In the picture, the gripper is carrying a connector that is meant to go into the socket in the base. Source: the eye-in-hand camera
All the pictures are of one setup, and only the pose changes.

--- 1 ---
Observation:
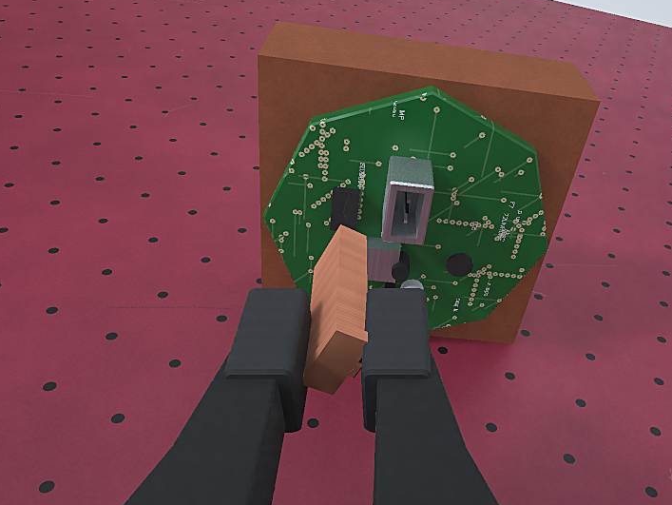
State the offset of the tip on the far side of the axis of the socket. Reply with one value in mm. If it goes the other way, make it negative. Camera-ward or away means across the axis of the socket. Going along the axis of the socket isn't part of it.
-5.0

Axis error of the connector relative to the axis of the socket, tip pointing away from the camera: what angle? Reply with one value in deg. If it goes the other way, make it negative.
-0.3

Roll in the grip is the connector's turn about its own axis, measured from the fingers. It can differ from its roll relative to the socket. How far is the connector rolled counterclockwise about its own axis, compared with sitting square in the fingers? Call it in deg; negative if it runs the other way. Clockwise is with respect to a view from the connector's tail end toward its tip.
-30.3

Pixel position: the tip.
(339, 251)

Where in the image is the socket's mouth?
(407, 215)

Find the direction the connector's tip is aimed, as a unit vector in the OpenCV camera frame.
[-0.05, -0.64, 0.77]

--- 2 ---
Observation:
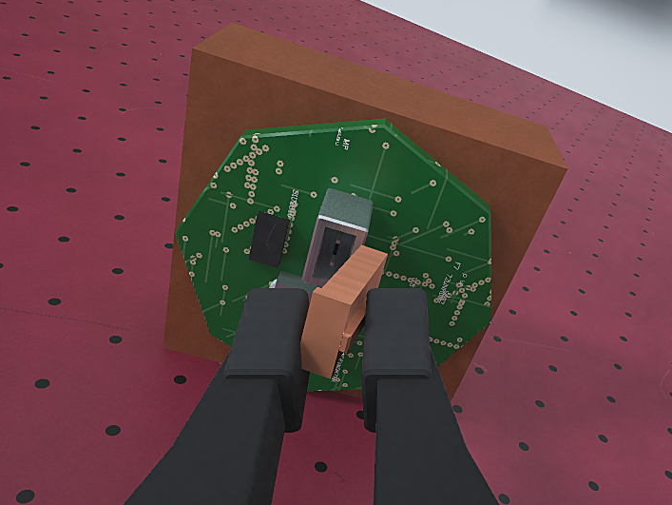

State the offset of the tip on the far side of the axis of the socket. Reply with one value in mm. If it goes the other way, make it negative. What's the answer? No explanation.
+0.8

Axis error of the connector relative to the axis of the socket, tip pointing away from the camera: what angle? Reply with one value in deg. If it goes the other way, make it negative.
+11.7

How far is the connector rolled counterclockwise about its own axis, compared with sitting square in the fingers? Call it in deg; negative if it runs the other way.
-16.1

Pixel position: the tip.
(367, 275)

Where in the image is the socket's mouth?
(333, 257)

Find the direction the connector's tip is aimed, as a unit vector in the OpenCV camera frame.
[0.19, -0.34, 0.92]

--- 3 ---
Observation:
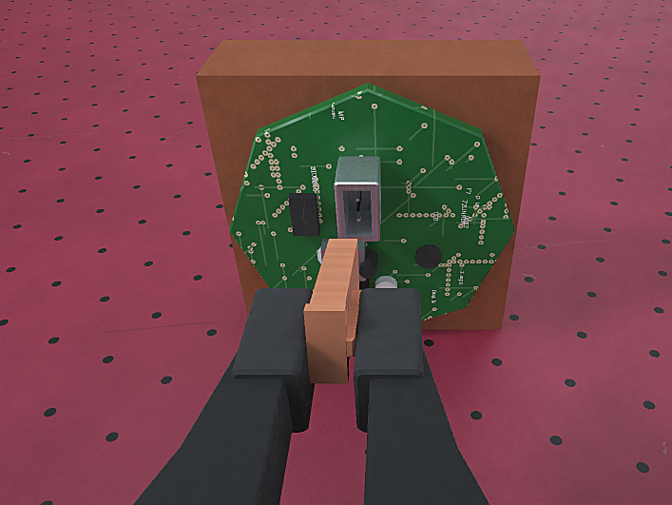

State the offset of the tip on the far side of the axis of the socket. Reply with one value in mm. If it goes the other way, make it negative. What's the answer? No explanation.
-3.0

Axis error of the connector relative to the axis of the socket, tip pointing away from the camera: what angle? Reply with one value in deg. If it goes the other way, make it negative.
+11.2

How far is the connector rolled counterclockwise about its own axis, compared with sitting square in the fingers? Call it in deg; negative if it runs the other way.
-0.1

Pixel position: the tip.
(344, 265)

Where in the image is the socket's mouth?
(357, 214)

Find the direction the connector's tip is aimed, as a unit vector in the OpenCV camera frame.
[0.01, -0.47, 0.88]

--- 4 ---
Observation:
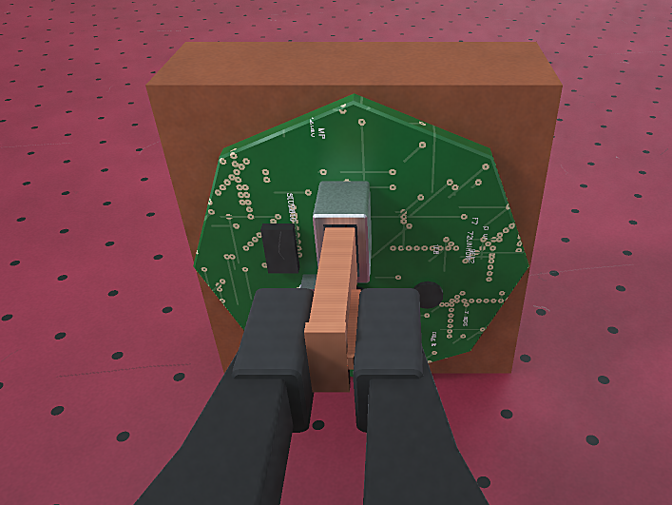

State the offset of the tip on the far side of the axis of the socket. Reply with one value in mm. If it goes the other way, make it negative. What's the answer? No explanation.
0.0

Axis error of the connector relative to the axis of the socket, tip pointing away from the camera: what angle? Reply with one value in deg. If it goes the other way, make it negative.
0.0

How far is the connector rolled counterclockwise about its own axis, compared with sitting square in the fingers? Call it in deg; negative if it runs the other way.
0.0

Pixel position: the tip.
(342, 251)

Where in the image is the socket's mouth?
(342, 251)

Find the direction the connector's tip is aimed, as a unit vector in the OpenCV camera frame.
[0.00, -0.64, 0.77]

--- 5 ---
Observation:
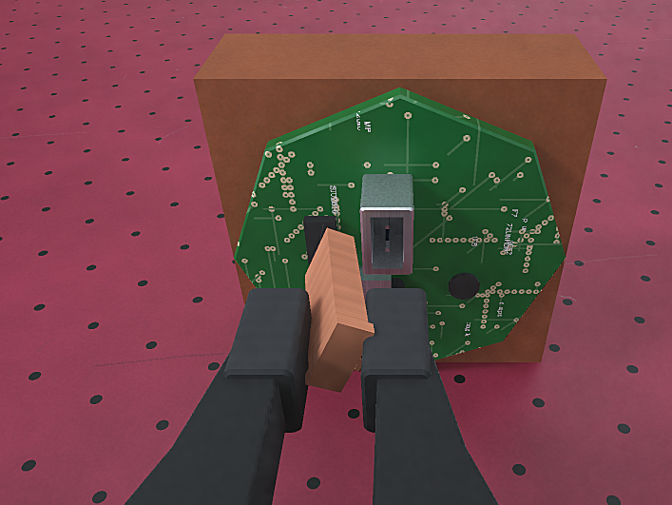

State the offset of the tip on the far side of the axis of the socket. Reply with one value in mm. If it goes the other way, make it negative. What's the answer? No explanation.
+2.1

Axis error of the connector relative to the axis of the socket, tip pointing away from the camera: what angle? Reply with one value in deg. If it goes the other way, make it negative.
+5.1

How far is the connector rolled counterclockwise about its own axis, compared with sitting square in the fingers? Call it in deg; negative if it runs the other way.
-26.0

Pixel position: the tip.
(328, 255)

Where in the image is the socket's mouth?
(387, 243)

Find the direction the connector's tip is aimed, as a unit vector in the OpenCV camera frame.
[-0.15, -0.59, 0.79]

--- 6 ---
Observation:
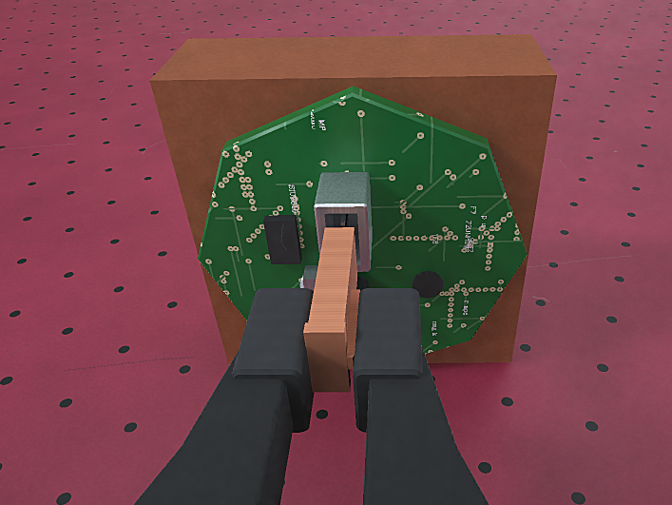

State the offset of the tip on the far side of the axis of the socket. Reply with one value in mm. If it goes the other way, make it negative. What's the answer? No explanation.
+0.2

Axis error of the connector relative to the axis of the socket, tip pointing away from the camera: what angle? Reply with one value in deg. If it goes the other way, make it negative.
-0.1

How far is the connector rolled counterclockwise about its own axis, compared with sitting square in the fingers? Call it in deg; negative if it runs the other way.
+0.7

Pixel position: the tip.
(341, 251)

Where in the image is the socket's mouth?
(343, 240)

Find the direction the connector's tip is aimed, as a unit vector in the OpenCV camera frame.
[0.00, -0.64, 0.77]

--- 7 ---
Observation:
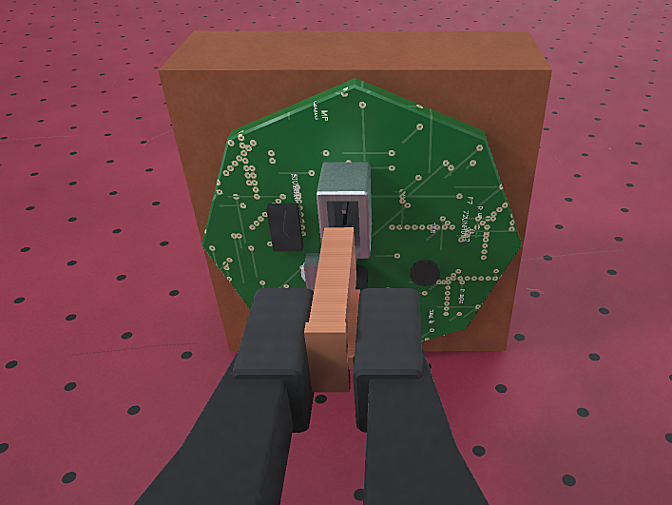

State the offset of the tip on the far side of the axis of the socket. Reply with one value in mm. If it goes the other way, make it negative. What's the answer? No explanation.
0.0

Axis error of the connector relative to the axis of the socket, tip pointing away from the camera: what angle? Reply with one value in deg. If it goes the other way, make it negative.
0.0

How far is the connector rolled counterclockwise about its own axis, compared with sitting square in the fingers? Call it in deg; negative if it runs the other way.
0.0

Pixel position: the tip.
(341, 251)

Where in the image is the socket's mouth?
(344, 227)

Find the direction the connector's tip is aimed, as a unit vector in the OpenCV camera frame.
[-0.01, -0.64, 0.77]

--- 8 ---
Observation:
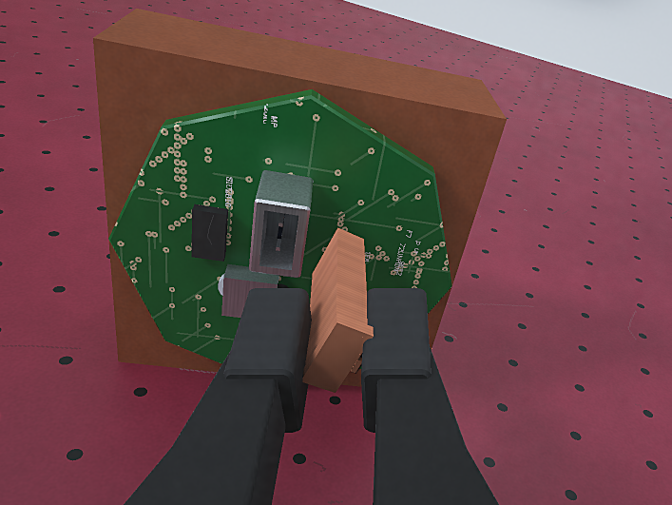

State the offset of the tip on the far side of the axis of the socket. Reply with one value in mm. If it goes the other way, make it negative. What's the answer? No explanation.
+1.2

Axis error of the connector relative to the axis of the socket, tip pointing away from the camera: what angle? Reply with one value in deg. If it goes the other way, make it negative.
0.0

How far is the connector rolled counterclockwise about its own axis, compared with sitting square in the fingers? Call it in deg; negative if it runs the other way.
-29.1

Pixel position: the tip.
(337, 255)

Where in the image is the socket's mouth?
(278, 241)

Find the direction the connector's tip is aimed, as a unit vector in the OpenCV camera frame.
[-0.07, -0.59, 0.80]
